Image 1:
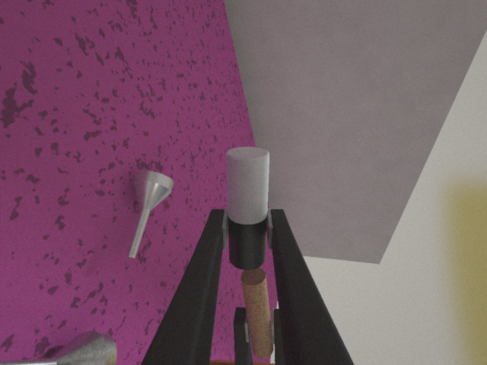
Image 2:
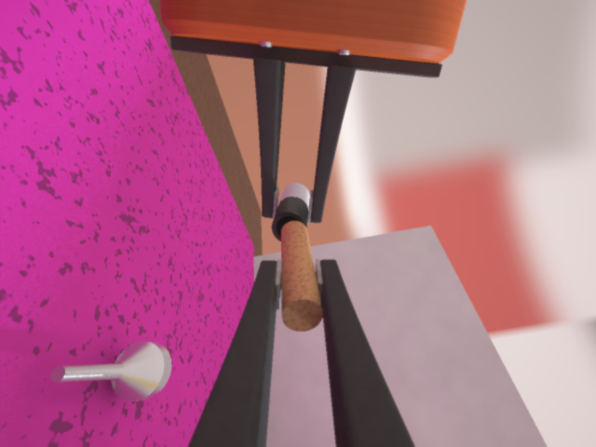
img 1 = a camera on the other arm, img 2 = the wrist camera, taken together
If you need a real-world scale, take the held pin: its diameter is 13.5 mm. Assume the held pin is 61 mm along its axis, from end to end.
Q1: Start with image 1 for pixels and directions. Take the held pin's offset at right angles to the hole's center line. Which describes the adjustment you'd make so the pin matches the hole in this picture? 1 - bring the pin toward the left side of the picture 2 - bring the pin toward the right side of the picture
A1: 1
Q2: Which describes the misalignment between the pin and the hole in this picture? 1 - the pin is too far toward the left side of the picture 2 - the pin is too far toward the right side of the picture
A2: 2
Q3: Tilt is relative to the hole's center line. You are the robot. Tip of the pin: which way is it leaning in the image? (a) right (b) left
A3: b
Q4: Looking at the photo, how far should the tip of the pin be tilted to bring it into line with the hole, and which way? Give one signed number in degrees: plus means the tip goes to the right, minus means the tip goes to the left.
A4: 7°
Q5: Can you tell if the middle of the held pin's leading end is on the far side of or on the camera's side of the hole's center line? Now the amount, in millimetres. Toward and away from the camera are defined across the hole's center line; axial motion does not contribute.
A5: camera's side, 2.3 mm
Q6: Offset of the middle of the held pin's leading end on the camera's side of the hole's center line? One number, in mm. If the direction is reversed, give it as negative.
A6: 2.3
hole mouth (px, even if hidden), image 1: (247, 257)
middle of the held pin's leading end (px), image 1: (253, 275)
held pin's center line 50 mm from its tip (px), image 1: (261, 336)
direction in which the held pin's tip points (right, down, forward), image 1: [-0.11, -0.91, -0.40]
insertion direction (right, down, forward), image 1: [0.00, -0.92, -0.39]
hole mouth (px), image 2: (289, 228)
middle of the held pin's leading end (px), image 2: (294, 233)
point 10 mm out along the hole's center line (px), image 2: (287, 236)
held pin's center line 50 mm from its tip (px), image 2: (300, 294)
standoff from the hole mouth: 10.1 mm
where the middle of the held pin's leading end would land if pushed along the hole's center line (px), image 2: (295, 225)
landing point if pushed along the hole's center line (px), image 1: (253, 260)
